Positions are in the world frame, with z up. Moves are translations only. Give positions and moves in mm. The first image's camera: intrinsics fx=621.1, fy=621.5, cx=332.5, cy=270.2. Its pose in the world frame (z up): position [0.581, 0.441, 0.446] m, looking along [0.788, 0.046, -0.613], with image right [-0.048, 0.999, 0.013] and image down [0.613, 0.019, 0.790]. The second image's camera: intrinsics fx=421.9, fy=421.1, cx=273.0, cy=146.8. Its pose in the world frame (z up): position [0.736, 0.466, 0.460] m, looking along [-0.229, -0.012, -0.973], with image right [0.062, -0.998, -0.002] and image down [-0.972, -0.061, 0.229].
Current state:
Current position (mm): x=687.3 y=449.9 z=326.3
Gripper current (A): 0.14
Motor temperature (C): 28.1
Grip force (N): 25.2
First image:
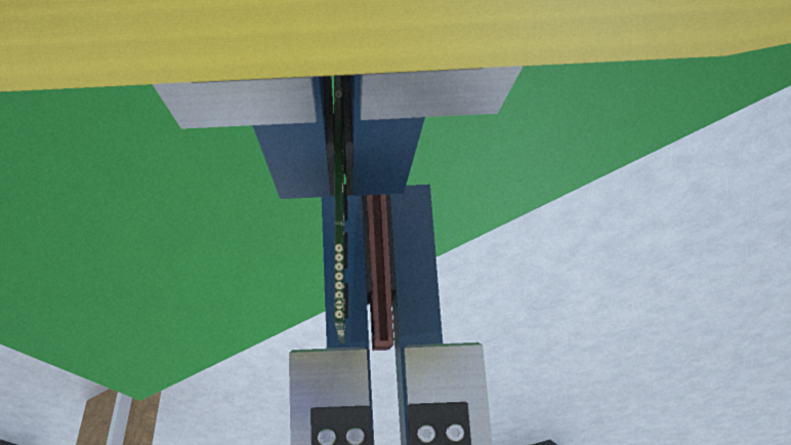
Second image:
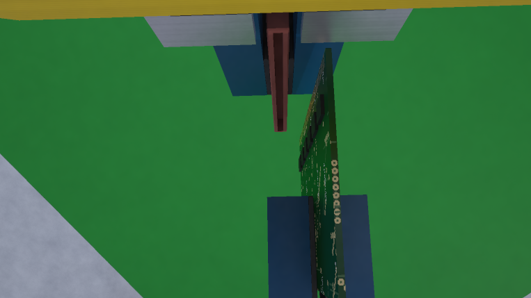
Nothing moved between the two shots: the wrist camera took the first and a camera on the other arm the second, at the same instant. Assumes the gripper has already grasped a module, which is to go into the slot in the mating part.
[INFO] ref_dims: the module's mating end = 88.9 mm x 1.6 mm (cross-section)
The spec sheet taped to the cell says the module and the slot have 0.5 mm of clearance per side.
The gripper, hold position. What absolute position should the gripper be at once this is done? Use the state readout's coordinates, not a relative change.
x=687.3 y=449.9 z=326.3

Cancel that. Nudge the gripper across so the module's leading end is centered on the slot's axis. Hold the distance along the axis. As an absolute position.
x=685.8 y=460.7 z=325.2

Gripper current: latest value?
0.14 A
